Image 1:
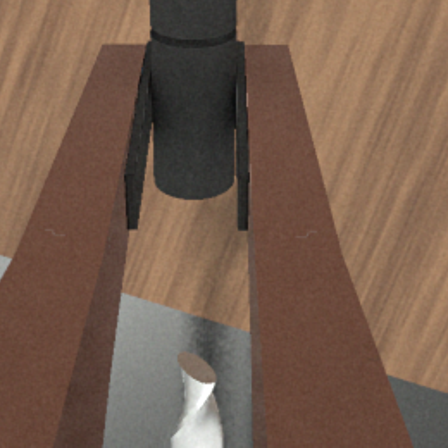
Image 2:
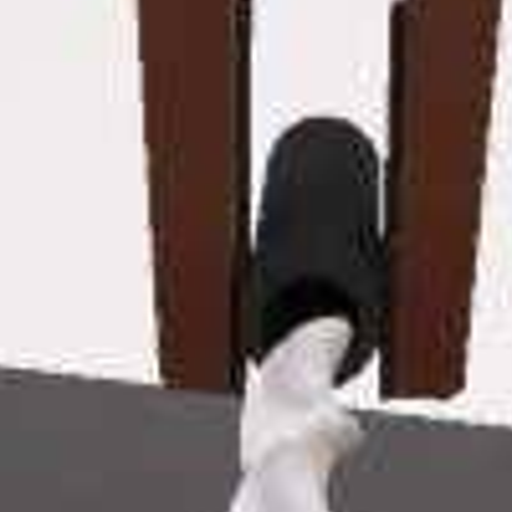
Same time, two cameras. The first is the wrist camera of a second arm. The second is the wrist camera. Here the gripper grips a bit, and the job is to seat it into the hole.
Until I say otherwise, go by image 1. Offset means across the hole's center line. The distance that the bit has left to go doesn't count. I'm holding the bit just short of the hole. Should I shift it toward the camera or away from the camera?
I should shift it away from the camera.
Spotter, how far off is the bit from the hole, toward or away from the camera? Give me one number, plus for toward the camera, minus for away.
+6.9 mm
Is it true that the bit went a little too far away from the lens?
No
